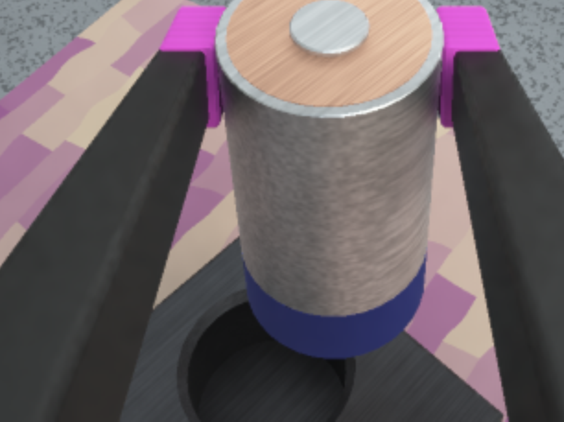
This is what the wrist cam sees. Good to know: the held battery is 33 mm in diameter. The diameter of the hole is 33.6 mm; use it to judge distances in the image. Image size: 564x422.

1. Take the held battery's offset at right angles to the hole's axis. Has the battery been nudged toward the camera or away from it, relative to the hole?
Toward it
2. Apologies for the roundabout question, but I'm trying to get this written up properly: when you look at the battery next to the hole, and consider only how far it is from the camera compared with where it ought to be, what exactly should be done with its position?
Move it farther from the camera
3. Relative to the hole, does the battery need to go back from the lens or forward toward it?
Back from the lens, 2.3 mm.
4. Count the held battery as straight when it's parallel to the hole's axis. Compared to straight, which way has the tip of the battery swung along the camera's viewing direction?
Toward the camera
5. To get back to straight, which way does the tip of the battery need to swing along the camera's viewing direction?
Away from the camera
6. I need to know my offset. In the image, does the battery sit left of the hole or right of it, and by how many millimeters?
Right of it, 14.8 mm
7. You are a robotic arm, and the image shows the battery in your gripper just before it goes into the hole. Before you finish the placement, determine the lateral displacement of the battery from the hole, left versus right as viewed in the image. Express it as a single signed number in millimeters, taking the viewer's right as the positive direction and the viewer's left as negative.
+14.8 mm
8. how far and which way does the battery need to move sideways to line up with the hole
14.8 mm left
